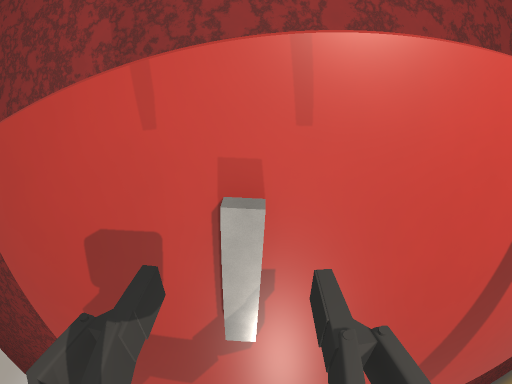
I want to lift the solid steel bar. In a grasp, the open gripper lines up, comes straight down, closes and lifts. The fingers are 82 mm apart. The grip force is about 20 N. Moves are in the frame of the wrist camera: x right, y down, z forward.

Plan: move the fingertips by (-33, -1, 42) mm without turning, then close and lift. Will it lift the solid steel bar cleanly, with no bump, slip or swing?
No.

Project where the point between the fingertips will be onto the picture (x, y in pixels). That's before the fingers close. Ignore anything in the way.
(192, 261)

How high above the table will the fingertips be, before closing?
12 mm
